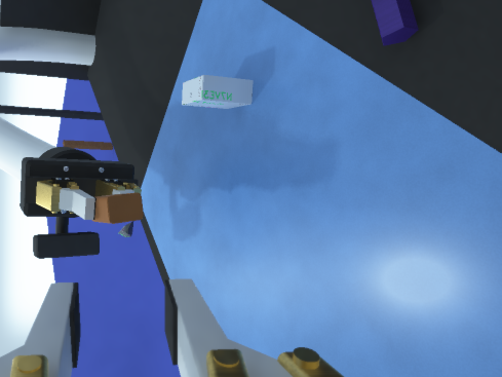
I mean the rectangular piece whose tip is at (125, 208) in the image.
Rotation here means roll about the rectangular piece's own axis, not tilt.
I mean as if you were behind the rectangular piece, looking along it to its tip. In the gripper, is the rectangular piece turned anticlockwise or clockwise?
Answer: clockwise
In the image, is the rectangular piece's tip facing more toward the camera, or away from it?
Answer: toward
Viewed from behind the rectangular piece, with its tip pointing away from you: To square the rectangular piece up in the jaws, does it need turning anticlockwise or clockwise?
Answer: anticlockwise
